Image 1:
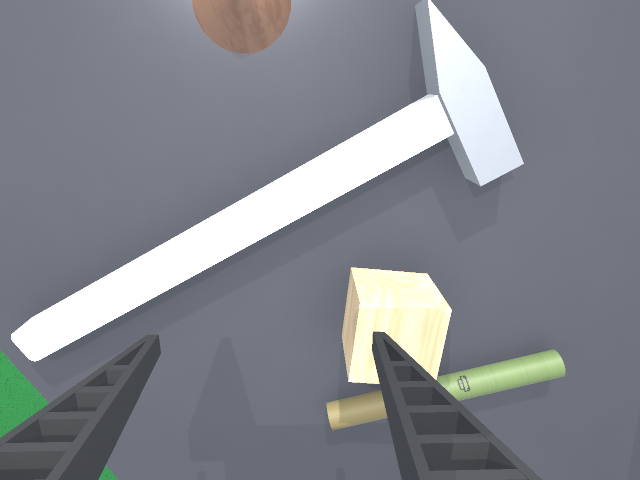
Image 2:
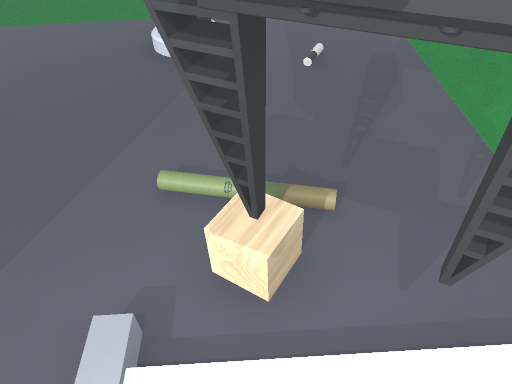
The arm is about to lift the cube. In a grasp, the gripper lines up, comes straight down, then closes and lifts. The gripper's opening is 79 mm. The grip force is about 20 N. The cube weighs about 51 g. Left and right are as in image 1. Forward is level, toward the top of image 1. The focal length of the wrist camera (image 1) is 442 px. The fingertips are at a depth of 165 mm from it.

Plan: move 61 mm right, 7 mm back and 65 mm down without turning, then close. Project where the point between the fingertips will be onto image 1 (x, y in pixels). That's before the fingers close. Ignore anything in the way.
(394, 285)

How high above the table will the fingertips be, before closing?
19 mm

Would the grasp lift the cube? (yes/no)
yes
